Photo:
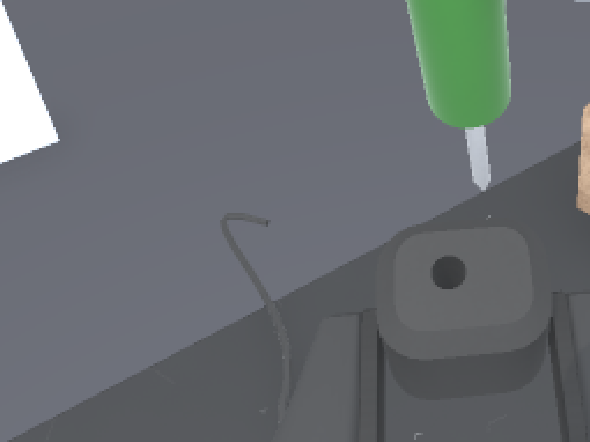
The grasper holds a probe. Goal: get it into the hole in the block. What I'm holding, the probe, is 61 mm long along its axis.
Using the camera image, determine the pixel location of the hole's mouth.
(448, 272)
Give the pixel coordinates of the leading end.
(483, 190)
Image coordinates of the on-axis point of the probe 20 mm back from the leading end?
(469, 90)
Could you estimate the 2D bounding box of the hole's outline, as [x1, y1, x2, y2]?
[431, 255, 466, 289]
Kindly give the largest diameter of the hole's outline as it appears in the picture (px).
36 px
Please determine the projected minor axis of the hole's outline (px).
33 px
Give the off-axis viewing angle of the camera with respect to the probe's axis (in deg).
27°
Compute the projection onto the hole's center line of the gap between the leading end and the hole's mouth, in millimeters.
2.4 mm
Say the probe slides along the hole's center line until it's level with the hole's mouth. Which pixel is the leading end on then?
(483, 200)
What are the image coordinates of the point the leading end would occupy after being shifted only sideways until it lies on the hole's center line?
(447, 263)
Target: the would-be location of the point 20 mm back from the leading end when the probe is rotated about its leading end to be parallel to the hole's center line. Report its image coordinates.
(482, 88)
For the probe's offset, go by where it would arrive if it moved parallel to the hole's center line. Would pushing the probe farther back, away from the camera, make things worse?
Yes
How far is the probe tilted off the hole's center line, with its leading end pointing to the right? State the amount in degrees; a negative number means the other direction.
3
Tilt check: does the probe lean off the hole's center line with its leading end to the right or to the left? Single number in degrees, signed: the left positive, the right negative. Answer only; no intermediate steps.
-3
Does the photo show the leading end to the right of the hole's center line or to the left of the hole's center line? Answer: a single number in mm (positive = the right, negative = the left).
4.2
